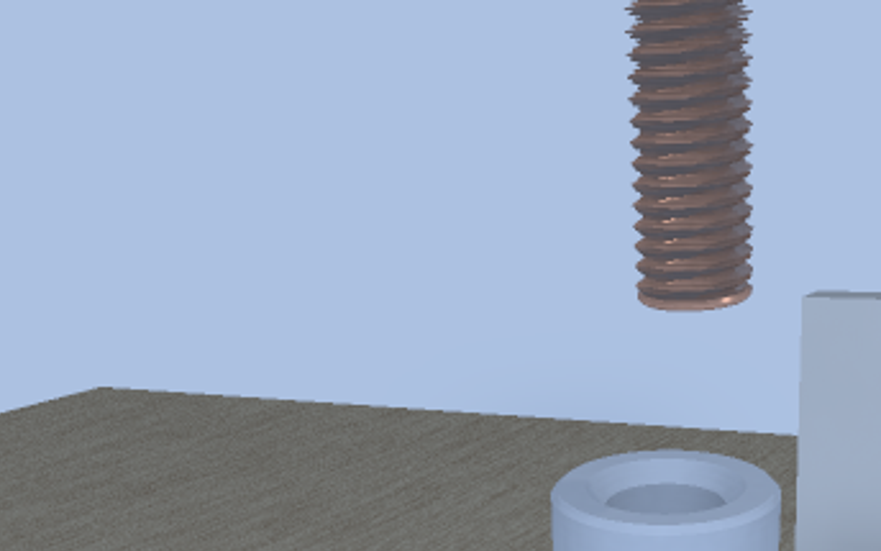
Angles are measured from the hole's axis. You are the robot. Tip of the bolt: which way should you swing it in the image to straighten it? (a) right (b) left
b

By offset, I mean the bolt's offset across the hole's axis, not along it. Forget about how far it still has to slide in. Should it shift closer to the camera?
No

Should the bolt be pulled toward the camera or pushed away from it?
pushed

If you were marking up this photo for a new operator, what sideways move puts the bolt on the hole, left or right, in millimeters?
Left, 1 mm
